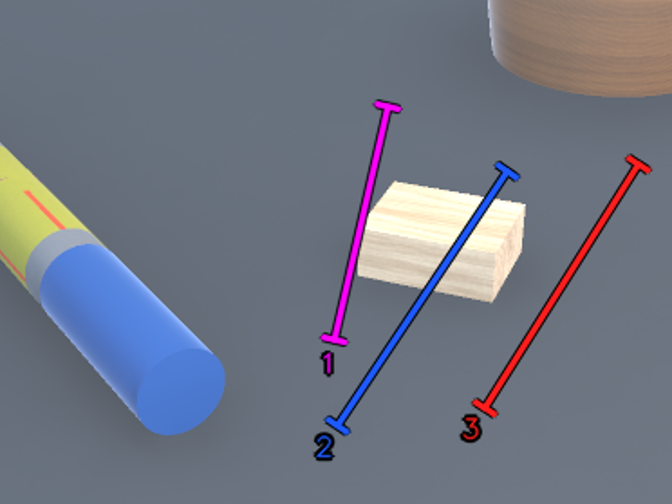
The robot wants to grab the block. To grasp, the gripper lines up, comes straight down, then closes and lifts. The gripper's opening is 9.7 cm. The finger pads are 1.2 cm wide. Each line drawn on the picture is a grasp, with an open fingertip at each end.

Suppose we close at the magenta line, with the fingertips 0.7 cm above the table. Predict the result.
It slips out as the fingers close.
